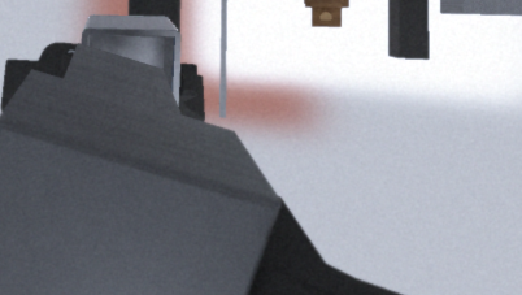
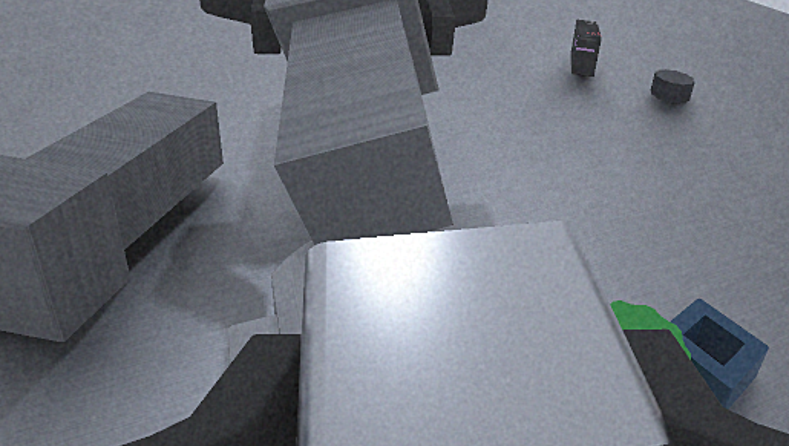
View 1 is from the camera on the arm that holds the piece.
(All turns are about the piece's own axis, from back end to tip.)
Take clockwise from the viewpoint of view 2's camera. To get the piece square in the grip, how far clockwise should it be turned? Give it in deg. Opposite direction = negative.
16
